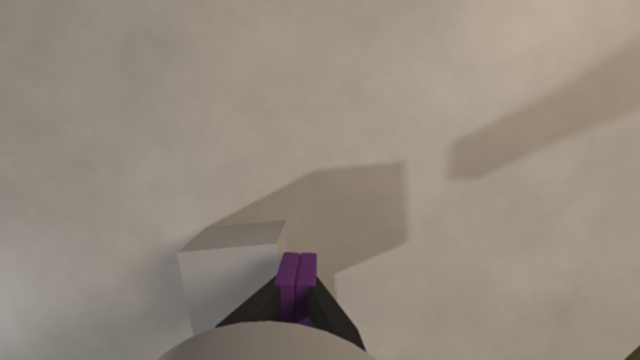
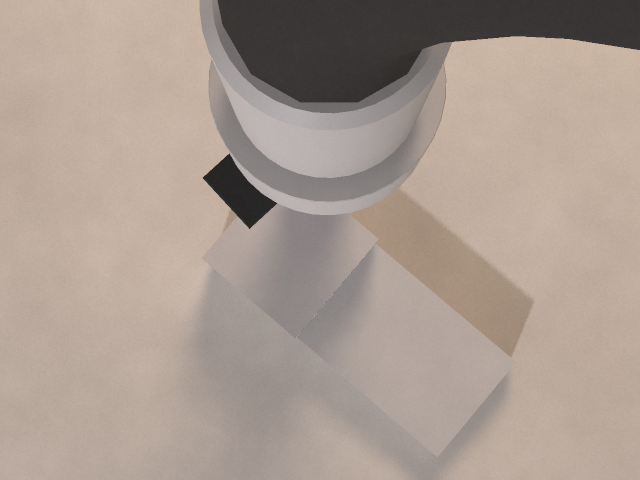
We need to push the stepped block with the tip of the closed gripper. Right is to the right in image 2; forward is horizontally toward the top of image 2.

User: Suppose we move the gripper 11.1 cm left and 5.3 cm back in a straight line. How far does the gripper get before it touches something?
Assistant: All the way
